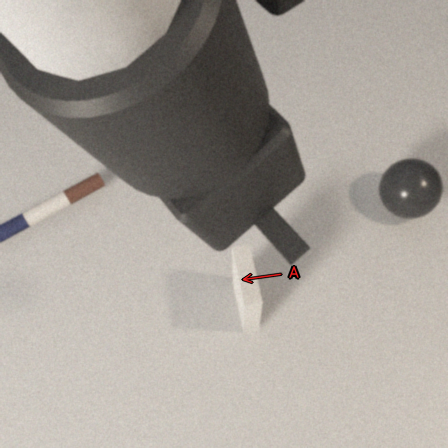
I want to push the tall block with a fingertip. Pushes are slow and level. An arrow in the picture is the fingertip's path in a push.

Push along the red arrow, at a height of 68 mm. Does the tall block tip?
Yes.
